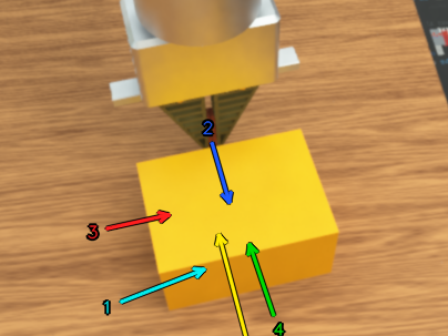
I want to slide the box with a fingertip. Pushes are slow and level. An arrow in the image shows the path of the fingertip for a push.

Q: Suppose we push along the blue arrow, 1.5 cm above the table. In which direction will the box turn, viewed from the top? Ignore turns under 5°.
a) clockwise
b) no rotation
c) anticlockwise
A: b
